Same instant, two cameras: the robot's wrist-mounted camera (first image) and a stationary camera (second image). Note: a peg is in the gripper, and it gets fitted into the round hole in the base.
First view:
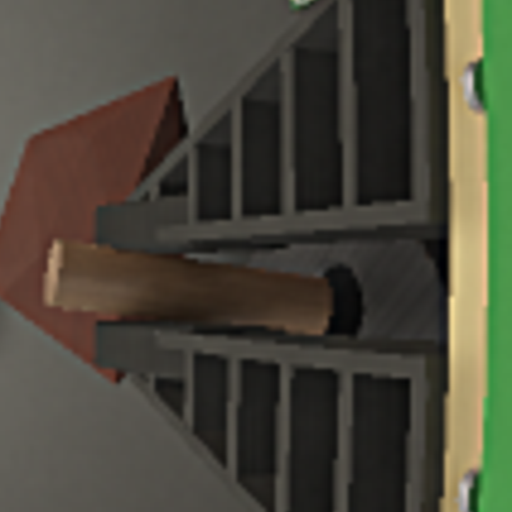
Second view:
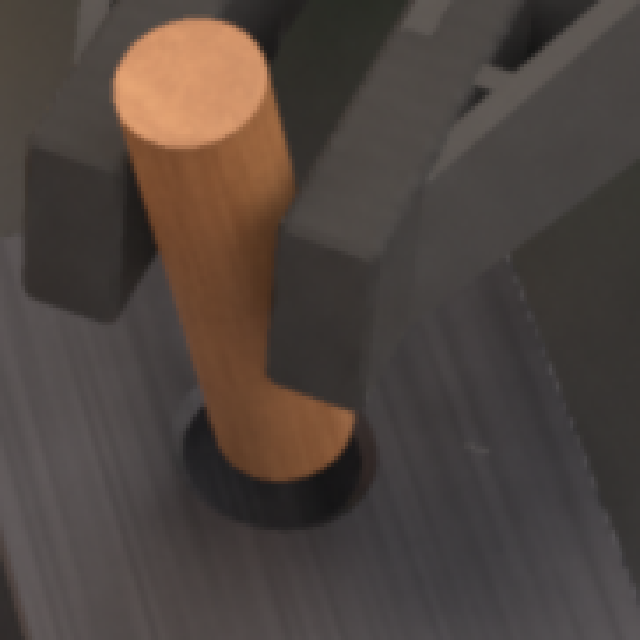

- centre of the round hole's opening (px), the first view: (334, 304)
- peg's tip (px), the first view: (318, 308)
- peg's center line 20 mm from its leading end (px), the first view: (192, 291)
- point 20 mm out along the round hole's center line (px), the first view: (222, 315)
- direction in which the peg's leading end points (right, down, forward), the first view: [0.98, 0.14, 0.15]
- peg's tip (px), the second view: (283, 419)
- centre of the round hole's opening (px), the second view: (273, 446)
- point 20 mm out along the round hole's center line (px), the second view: (311, 261)
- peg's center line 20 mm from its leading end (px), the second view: (239, 262)
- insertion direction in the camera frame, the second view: [0.00, 0.64, 0.77]
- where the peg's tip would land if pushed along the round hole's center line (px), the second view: (277, 448)
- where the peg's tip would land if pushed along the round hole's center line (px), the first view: (334, 306)

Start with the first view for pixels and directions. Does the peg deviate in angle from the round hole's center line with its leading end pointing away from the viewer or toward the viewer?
toward

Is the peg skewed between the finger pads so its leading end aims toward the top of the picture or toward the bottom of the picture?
down

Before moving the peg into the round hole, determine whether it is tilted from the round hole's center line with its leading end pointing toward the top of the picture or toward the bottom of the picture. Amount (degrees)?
12° down

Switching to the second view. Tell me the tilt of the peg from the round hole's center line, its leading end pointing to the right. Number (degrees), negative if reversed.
14

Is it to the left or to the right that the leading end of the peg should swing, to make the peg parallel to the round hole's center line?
left
